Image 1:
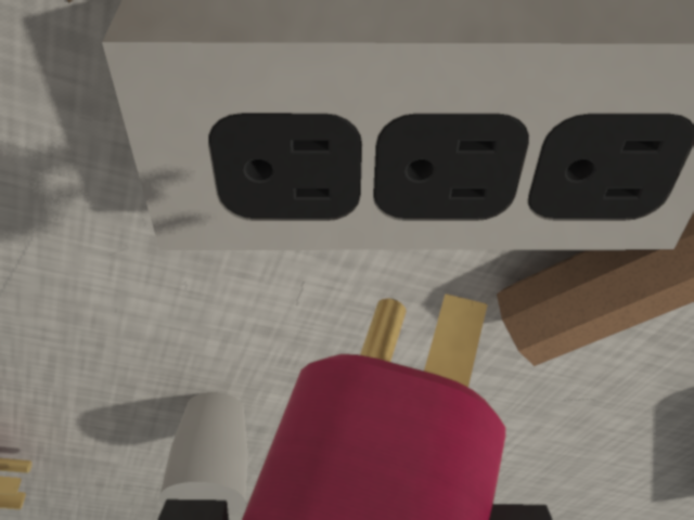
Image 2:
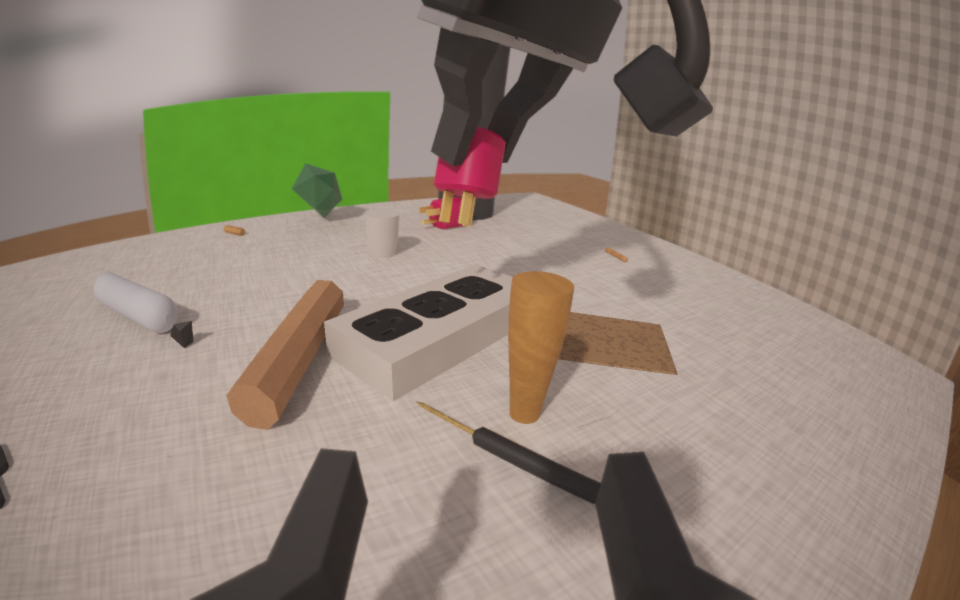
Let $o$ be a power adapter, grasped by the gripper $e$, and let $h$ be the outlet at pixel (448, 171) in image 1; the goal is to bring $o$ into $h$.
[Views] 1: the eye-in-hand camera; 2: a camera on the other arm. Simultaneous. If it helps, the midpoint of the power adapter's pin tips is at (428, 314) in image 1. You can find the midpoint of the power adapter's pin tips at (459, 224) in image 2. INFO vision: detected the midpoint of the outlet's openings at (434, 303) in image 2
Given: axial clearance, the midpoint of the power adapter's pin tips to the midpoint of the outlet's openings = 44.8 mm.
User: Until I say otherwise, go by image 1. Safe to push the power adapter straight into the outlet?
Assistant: Not yet. Tilt the power adapter's tail end 19° right and 3° towards the camera, pivoting on its tip. Shift the power adapter 7.3 mm right and 9.5 mm away from the camera. Then slide it straight in.
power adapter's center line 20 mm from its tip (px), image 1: (395, 430)
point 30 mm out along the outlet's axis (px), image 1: (467, 276)
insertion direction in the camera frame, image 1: [-0.01, -0.73, 0.69]
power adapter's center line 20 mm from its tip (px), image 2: (465, 187)
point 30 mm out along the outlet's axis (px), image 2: (435, 251)
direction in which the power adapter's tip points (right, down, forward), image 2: [-0.16, 0.98, 0.10]
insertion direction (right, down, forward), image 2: [-0.06, 0.90, 0.42]
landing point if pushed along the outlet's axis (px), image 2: (455, 303)
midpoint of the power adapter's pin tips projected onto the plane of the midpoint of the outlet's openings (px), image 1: (407, 141)
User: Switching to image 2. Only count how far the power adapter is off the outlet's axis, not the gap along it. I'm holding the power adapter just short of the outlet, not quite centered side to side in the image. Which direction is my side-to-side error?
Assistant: Rightward.
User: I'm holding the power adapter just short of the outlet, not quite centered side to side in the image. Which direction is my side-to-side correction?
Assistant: Leftward.
